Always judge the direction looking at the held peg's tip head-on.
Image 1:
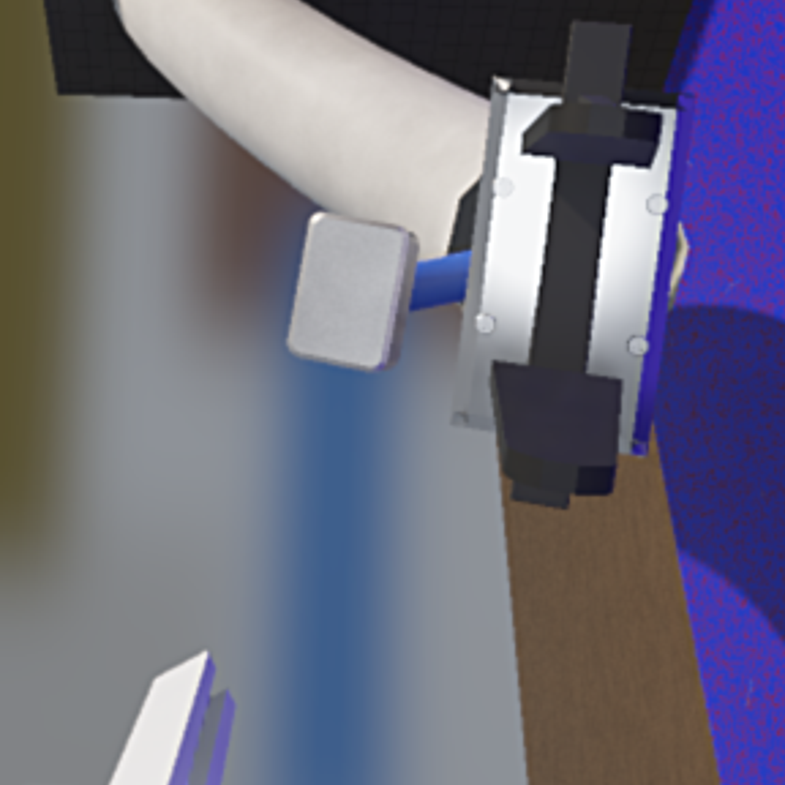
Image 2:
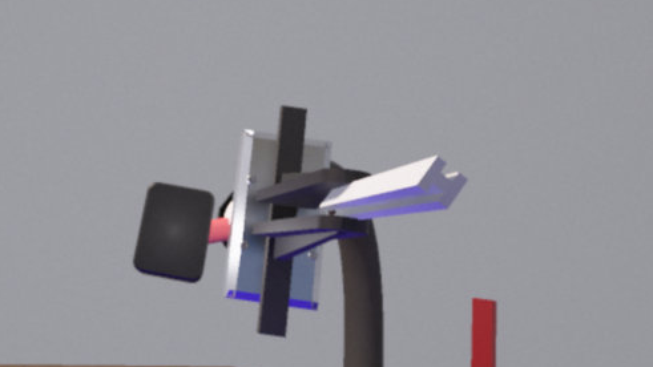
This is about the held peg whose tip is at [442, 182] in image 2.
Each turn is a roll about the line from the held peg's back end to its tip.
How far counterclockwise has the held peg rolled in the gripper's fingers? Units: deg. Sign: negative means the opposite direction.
-31
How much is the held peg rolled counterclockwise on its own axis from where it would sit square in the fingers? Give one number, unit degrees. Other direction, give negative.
-31
